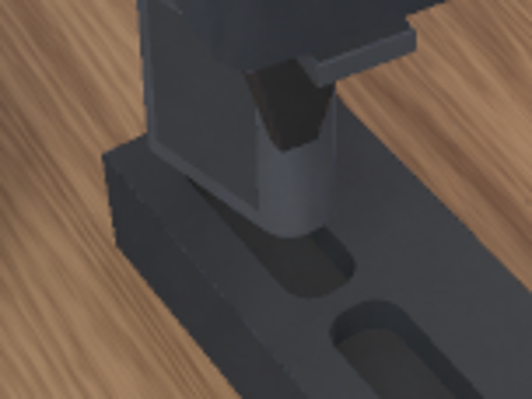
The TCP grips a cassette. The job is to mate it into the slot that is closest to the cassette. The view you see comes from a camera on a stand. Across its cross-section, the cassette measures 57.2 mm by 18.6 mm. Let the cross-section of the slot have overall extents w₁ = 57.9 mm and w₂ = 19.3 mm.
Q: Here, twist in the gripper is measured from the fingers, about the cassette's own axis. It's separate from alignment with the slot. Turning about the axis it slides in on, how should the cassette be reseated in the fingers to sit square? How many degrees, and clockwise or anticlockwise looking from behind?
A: 12.6 degrees clockwise

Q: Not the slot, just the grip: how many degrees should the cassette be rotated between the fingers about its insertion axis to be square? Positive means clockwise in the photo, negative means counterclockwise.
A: 12.6°

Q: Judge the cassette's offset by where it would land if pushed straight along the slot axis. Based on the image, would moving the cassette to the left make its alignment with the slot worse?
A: Yes

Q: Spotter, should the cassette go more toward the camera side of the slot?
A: No

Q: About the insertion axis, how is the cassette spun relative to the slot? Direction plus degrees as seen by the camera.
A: CCW 6.0°

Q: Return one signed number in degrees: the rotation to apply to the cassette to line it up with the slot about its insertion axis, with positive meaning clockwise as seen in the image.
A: 6.0

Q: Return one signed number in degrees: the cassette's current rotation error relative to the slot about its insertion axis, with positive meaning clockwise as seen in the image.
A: -6.0

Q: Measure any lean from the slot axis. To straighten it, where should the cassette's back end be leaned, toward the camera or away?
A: It should be leaned toward the camera.

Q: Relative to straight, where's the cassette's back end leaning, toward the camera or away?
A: It's leaning away from the camera.
